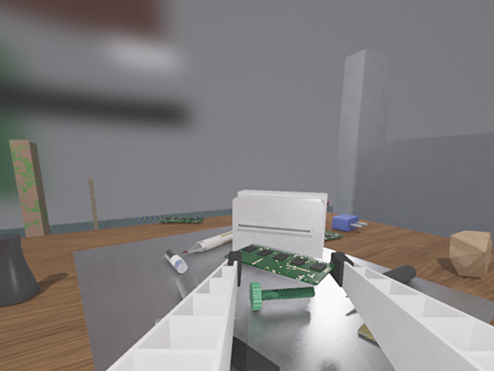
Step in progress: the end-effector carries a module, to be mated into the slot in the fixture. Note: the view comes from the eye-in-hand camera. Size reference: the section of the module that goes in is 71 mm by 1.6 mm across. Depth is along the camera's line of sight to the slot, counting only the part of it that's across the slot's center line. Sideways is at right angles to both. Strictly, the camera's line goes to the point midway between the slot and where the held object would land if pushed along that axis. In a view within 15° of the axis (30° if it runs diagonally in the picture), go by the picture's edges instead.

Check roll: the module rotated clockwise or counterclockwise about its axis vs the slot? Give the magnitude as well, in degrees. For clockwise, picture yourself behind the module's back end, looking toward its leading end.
0 degrees
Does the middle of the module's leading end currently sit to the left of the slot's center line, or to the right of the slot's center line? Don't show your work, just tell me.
right
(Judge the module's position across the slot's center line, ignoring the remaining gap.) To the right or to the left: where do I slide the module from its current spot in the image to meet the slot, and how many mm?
To the left, 24 mm
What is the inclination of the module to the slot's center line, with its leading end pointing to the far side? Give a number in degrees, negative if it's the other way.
-10
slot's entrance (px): (272, 228)
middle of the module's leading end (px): (291, 252)
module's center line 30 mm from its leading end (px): (270, 265)
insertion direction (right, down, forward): [0.29, -0.19, 0.94]
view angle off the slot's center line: 18 degrees
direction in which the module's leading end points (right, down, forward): [0.60, -0.17, 0.78]
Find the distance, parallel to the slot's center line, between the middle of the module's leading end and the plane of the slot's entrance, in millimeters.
Unclear at this size: roughly 32 to 57 mm. A closer look would help.
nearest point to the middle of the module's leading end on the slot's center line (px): (260, 243)
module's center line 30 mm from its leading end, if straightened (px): (285, 267)
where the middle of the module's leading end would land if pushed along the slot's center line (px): (298, 235)
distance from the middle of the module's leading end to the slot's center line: 25 mm
